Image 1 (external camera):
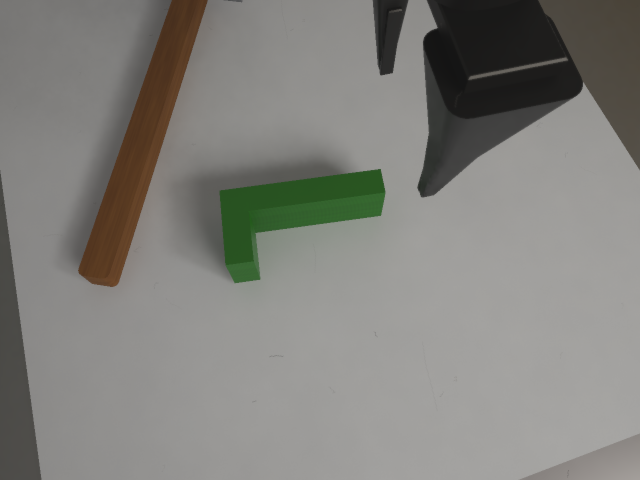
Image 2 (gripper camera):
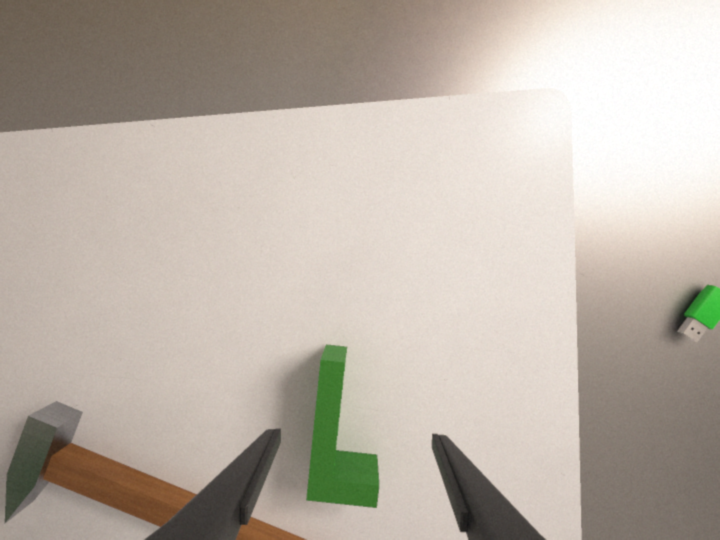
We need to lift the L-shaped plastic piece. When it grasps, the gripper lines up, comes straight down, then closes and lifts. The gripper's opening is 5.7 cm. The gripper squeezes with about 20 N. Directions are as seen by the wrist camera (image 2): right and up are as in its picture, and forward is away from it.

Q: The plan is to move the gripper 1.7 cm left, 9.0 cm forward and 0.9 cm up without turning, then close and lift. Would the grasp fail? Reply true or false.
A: false

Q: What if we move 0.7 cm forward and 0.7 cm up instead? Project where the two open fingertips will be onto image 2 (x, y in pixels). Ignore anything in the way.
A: [285, 408] and [427, 412]

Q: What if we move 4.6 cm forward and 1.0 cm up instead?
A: [302, 371] and [412, 375]

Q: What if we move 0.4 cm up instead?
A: [281, 423] and [431, 428]

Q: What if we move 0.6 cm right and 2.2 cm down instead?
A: [296, 494] and [446, 499]
